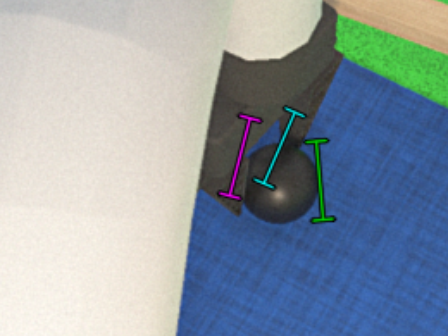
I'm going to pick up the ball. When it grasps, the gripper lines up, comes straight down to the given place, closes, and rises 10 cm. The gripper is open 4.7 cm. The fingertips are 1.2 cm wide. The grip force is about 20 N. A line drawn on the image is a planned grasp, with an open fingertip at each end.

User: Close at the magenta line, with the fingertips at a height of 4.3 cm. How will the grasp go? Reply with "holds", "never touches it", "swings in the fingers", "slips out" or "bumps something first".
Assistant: never touches it
